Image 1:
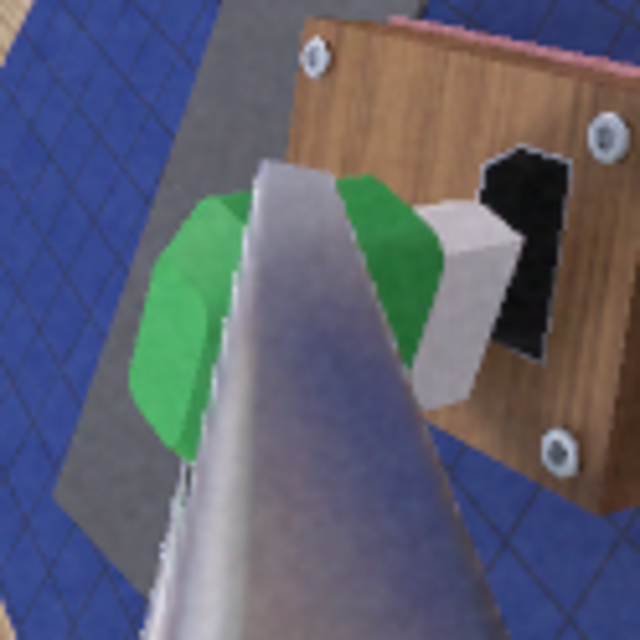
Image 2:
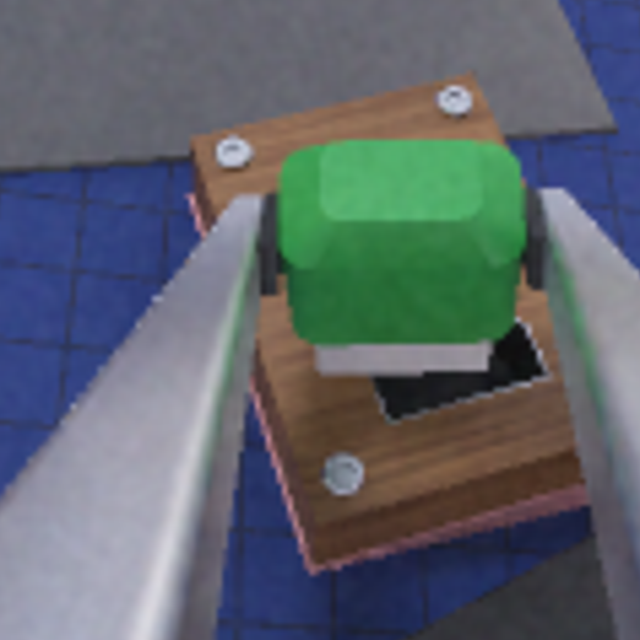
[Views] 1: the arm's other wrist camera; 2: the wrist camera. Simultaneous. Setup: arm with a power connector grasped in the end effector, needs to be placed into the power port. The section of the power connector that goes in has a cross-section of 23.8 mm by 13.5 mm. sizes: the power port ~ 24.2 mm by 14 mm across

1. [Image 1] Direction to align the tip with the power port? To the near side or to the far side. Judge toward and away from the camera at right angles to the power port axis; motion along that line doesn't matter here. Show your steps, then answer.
Image 1: tip at (461, 288), power port at (514, 247)
Image 2: tip at (402, 330), power port at (451, 356)
Let g be the gap along the axis, d the offset away from image 1's camera, and s the offset downward in image 1
s ≈ 4.6 mm
In image 1 it looks 7.0 mm out along the axis: 0.7 g + 0.71 d - 0.01 s = 7.0
In image 2 it looks -7.8 mm across the axis (right is positive): -0.8 d - 0.6 s = -7.8
Solving: g = 3.7 mm, d = 6.3 mm
Answer: Near side

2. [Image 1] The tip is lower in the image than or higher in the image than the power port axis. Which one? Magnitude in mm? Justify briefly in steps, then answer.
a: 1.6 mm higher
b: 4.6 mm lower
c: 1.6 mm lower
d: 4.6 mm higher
Tip at (461, 288), power port at (514, 247)
Gap along the axis ≈ 3.6 mm
Pushed straight in, it lands at (481, 286)
Its miss has a component of 37.3 px toward the bottom of the picture
Scale that way ≈ 8.18 px/mm
Offset = 37.3 / 8.18 = 4.6 mm
Answer: b

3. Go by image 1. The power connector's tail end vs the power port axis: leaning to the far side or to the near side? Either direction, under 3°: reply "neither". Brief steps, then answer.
Tip at (461, 288)
30 mm back along its center line: (261, 331)
If it were straight, that would be at (263, 305)
The difference has a component of 4.3 px to the far side
At about 5.22 px/mm, that's 4.3 / 5.22 = 0.8 mm
Its tail end leans asin(0.8 / 30) = 2° that way, so its tip points to the near side
Answer: neither

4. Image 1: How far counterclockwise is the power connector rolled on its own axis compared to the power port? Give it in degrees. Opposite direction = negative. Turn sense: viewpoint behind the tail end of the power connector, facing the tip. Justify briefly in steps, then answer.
Across its tip, its midline runs from (435, 364) to (488, 208)
Matched to the power port, that would run from (454, 379) to (467, 195)
So it's rolled about 18° clockwise
Answer: -18

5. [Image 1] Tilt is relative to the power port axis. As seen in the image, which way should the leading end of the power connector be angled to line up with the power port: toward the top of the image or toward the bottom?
bottom

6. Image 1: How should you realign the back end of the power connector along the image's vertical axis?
Tilt it up
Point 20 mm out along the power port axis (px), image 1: (390, 254)
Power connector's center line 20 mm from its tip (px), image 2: (401, 265)
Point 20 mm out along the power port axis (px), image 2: (469, 290)
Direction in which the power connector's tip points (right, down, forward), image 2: [0.01, 0.54, 0.84]
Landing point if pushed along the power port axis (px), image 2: (400, 341)

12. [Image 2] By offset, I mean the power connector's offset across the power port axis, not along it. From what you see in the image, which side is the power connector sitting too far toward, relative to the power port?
The left
